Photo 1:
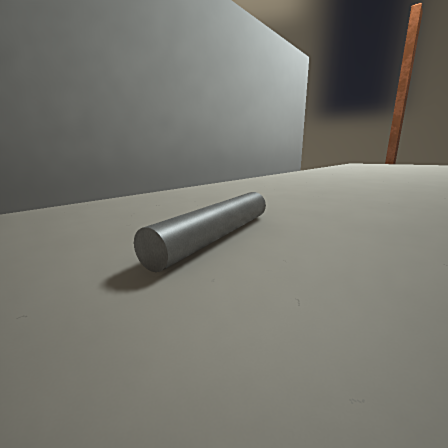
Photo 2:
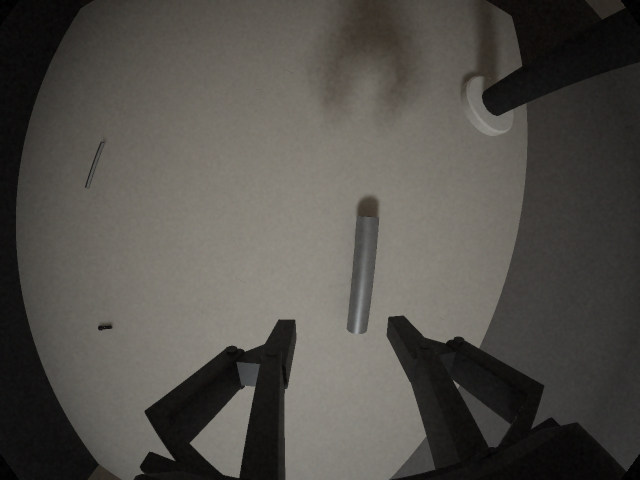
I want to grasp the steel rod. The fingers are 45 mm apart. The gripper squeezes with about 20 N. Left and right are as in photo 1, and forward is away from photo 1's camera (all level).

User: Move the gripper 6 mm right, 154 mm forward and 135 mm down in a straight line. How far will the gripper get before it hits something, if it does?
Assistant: All the way
